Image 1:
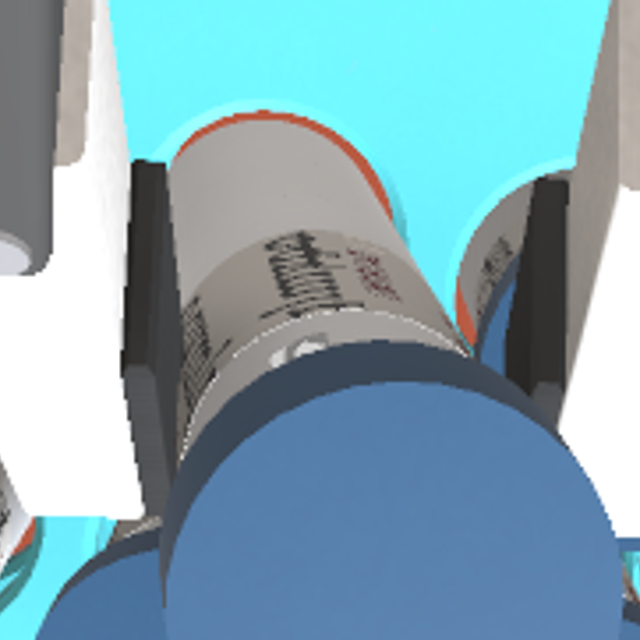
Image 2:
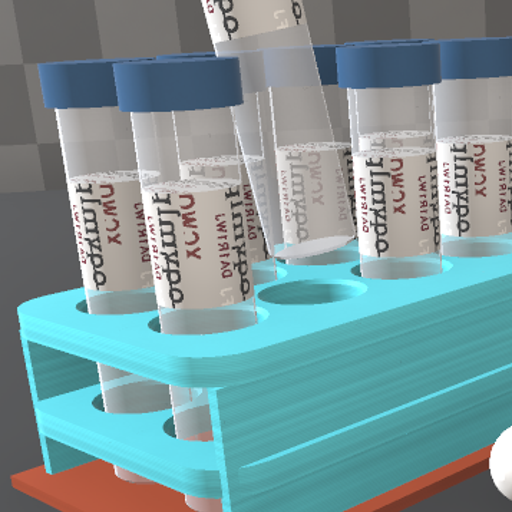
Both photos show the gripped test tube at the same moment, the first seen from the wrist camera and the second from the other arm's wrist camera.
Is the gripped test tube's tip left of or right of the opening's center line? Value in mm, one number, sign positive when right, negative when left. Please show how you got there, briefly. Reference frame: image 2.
Tip at [313, 247], opening at [312, 291]
Gap along the axis ≈ 10.9 mm
Pushed straight in, it lands at [317, 292]
Its miss has a component of 5.0 px right
Scale that way ≈ 4.16 px/mm
Offset = 5.0 / 4.16 = 1.2 mm
Answer: 1.2
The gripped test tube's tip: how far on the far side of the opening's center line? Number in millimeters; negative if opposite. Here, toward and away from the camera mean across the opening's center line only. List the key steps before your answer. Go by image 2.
Tip at [313, 247], opening at [312, 291]
Gap along the axis ≈ 10.9 mm
Pushed straight in, it lands at [317, 292]
Its miss has a component of 1.1 px closer to the camera
Scale that way ≈ 0.94 px/mm
Offset = 1.1 / 0.94 = 1.2 mm
Answer: -1.2
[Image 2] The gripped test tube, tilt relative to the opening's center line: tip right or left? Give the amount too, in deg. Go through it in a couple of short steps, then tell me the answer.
Tip at [313, 247]
50 mm back along its center line: [258, 28]
If it were straight, that would be at [293, 23]
The difference has a component of 35.2 px left
At about 4.55 px/mm, that's 35.2 / 4.55 = 7.7 mm
Its back end leans asin(7.7 / 50) = 9° that way, so its tip points right
Answer: 9 degrees right
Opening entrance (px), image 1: [266, 246]
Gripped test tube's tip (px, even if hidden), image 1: [263, 238]
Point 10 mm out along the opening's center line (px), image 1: [262, 256]
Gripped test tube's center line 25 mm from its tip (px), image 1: [285, 302]
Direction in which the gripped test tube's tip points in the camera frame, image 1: [-0.13, -0.42, 0.90]
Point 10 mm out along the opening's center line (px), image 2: [308, 250]
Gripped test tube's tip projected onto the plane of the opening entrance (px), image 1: [266, 228]
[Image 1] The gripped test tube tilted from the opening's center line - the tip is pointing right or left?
Left
